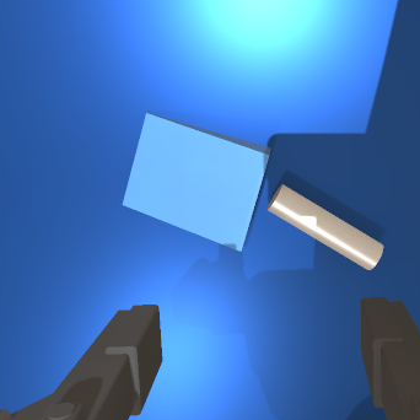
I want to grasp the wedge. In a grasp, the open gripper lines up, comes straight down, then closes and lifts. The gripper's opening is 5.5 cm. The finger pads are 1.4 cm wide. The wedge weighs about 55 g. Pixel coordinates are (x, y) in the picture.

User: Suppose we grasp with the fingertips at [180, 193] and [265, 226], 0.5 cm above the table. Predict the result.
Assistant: A finger hits the wedge on the way in.
